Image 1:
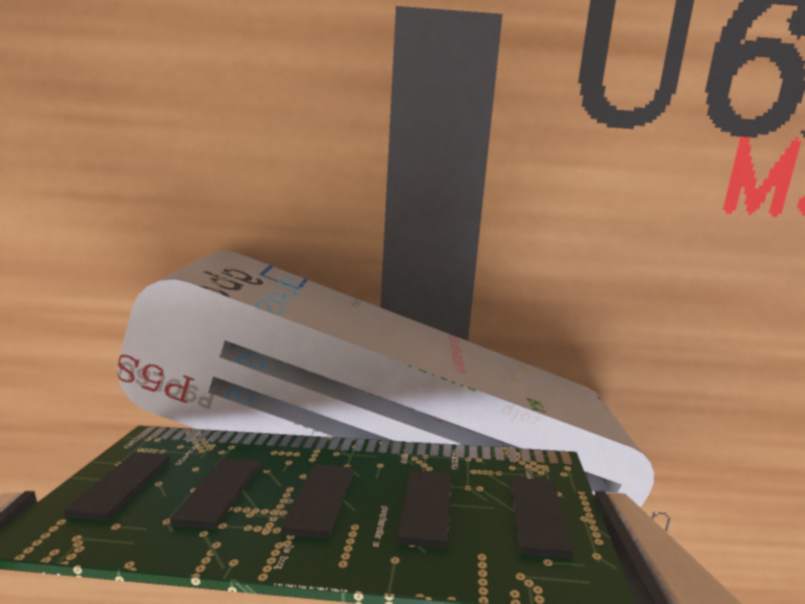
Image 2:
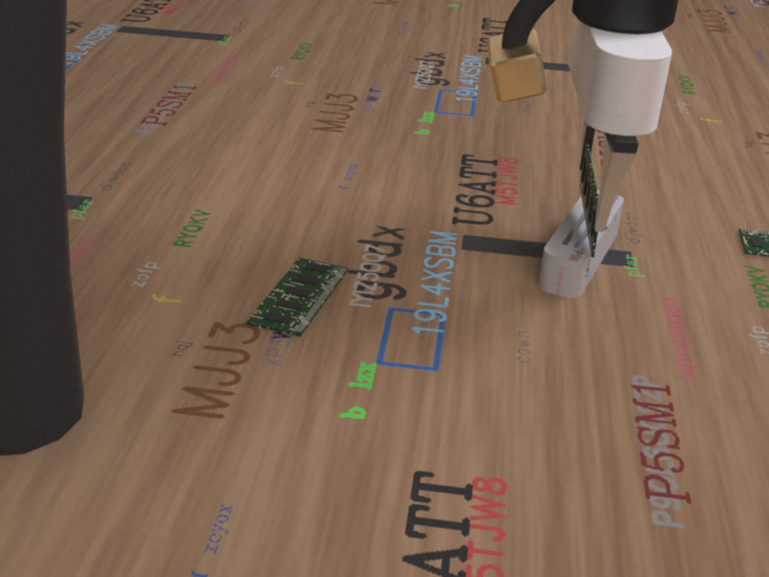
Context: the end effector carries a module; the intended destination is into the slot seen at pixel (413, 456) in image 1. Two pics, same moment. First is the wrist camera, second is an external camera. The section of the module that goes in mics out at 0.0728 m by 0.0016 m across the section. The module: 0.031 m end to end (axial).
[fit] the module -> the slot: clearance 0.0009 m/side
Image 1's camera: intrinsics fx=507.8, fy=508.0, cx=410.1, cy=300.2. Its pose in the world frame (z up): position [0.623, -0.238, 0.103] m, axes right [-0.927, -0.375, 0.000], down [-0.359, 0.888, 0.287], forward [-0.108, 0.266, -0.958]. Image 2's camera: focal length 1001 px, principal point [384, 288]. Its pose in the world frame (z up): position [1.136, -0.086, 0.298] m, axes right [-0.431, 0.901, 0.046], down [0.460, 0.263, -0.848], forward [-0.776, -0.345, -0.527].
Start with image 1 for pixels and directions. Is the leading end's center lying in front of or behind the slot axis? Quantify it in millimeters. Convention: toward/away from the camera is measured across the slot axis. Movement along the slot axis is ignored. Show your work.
Image 1: leading end at [347, 441], slot at [413, 456]
Image 2: leading end at [586, 220], slot at [593, 220]
Let g be the gap along the axis, d the offset away from image 1's camera, and s the offset to the right in image 1
s ≈ -11.4 mm
In image 1 it looks -2.4 mm out along the axis: 0.55 g + 0.83 d + 0.09 s = -2.4
In image 2 it looks -0.5 mm out along the axis: 0.89 g + 0.04 d + 0.45 s = -0.5
Solving: g = 5.4 mm, d = -5.3 mm
Answer: In front, 5.3 mm

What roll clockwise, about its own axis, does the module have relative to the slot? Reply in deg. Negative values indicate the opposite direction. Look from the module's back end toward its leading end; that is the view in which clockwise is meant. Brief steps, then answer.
Across its leading end, its midline runs from [147, 429] to [566, 454]
Matched to the slot, that would run from [152, 357] to [544, 525]
So it's rolled about 22° anticlockwise
Answer: -22

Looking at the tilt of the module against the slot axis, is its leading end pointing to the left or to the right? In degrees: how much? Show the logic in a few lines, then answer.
Leading end at [347, 441]
30 mm back along its center line: [282, 584]
If it were straight, that would be at [314, 596]
The difference has a component of 32.5 px to the left
At about 9.38 px/mm, that's 32.5 / 9.38 = 3.5 mm
Its back end leans asin(3.5 / 30) = 7° that way, so its leading end points to the right
Answer: Right, 7°

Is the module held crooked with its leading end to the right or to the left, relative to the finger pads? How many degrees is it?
Right, 6°

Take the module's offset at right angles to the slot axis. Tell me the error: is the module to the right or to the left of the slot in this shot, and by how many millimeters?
To the left, 11.4 millimeters

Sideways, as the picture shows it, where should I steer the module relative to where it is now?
Further right

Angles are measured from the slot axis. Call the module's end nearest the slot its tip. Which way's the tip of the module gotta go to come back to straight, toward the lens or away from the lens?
Toward

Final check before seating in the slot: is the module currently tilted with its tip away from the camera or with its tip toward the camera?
It is tilted with its tip 2° away from the camera.

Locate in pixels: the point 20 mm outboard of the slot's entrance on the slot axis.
[414, 539]

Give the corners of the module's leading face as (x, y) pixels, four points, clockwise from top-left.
[147, 425], [566, 450], [565, 459], [148, 433]

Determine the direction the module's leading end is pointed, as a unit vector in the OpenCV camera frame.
[0.11, -0.24, 0.96]

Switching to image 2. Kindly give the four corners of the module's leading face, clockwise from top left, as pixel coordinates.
[579, 188], [582, 188], [593, 256], [591, 256]

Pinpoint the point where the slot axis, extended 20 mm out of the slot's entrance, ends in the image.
[599, 190]

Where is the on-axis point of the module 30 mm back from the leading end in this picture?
[592, 176]

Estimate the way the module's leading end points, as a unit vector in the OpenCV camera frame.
[0.01, 0.79, 0.62]

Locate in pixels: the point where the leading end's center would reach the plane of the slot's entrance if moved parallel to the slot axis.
[585, 228]

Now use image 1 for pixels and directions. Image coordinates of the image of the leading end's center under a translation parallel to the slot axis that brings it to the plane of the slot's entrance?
[351, 424]

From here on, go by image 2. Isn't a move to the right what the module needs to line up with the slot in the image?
Yes

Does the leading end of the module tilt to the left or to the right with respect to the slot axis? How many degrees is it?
Right, 1°

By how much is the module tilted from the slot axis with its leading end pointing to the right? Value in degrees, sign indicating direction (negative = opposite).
1

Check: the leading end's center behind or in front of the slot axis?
In front
